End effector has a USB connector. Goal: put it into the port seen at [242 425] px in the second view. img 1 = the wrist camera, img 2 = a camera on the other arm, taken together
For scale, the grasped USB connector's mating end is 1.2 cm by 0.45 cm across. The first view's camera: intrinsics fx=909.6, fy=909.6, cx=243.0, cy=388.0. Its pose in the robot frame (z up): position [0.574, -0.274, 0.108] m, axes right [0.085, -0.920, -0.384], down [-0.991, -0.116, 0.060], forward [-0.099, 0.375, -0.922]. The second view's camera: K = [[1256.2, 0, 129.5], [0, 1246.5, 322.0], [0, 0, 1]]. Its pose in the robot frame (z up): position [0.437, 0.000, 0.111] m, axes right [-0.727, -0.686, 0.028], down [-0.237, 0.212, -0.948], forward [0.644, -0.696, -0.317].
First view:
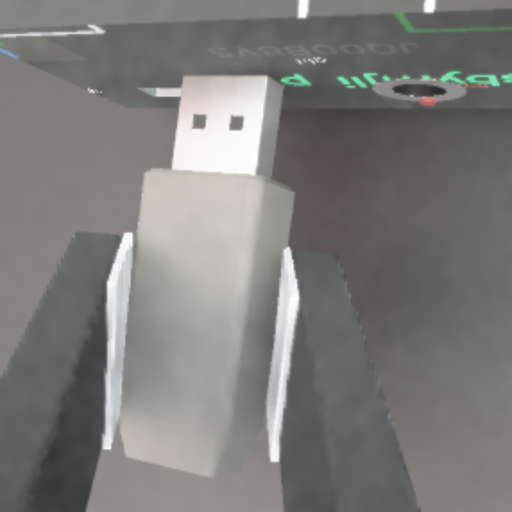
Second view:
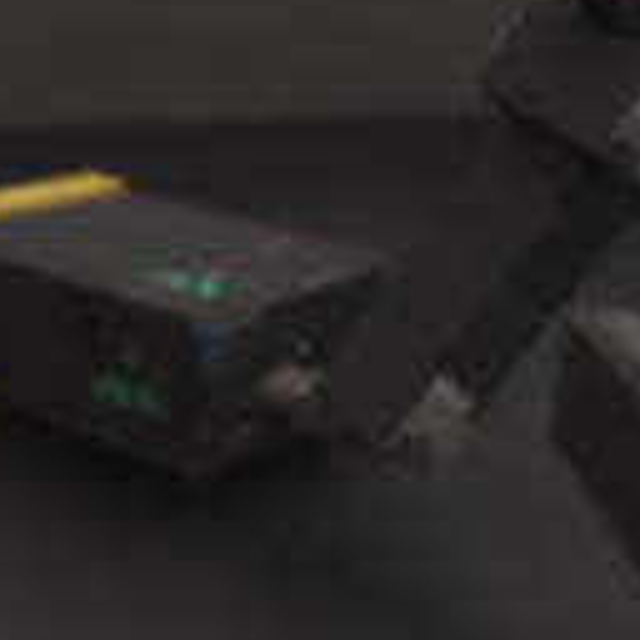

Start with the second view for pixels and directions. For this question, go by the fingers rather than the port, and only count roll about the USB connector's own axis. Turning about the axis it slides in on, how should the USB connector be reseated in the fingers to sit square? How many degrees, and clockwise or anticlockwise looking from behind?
31.6 degrees clockwise
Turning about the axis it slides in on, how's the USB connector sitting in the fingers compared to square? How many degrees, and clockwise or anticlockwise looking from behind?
31.6 degrees anticlockwise
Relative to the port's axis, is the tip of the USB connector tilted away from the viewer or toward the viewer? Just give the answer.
away
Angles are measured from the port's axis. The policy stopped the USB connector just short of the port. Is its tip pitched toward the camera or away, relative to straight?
Its tip is pitched away from the camera.
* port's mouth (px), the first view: [186, 91]
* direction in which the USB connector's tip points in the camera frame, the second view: [-0.70, -0.22, 0.68]
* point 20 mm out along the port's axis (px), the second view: [313, 451]
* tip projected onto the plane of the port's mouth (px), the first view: [233, 75]
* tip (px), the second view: [273, 383]
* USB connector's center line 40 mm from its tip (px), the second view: [417, 430]
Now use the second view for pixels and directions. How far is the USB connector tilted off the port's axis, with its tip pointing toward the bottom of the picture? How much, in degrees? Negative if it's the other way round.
0.1
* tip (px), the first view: [233, 79]
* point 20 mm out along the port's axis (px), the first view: [174, 241]
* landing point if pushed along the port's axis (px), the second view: [271, 382]
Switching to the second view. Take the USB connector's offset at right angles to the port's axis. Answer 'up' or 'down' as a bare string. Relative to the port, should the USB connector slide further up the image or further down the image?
down
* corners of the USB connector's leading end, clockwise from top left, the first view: [182, 74], [268, 74], [285, 84], [201, 84]
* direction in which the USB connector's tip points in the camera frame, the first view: [0.13, -0.99, -0.09]
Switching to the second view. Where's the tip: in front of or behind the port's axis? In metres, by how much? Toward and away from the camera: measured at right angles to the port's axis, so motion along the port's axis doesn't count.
behind, 0.0057 m
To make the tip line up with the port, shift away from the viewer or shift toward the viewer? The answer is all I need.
toward
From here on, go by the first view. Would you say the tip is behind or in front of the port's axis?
in front
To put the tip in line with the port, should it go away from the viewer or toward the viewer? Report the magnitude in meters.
away, 0.0117 m
